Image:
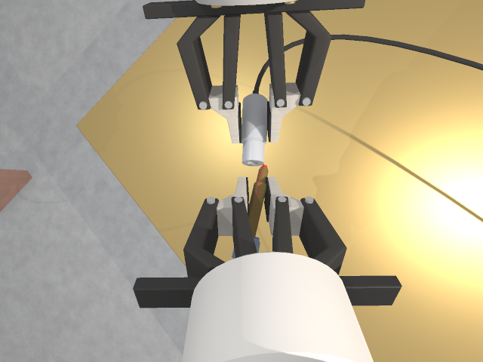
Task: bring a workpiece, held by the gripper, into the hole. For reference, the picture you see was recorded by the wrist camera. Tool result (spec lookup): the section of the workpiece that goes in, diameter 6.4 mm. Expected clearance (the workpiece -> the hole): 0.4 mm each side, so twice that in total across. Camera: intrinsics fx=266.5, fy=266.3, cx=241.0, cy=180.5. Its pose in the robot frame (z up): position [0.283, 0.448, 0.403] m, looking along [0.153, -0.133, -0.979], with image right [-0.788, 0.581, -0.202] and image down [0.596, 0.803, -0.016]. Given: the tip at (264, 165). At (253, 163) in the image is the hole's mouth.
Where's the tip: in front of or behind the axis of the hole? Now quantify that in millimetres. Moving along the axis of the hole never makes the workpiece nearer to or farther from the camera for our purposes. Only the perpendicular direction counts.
Unclear from this view: probably between 11.0 mm in front and 0.0 mm. A closer look or another angle would help.
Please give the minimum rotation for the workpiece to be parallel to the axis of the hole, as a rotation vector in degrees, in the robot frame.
[2, -4, 12]
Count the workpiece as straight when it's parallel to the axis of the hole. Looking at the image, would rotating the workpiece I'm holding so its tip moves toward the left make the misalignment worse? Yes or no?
No
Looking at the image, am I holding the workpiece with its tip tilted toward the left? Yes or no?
No
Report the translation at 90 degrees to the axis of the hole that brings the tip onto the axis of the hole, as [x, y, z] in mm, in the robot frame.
[7.3, -4.5, -3.4]
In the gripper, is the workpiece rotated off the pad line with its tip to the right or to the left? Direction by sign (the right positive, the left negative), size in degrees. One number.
13.7
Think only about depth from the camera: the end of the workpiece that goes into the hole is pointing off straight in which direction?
Toward the camera
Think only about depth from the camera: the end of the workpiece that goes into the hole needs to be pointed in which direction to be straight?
Away from the camera
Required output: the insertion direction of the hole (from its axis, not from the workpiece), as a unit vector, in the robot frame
[-0.58, -0.79, -0.21]
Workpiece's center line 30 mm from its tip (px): (254, 209)
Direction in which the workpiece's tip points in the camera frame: [0.23, -0.97, 0.11]
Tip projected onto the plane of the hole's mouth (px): (265, 161)
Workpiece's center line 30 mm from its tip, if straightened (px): (263, 210)
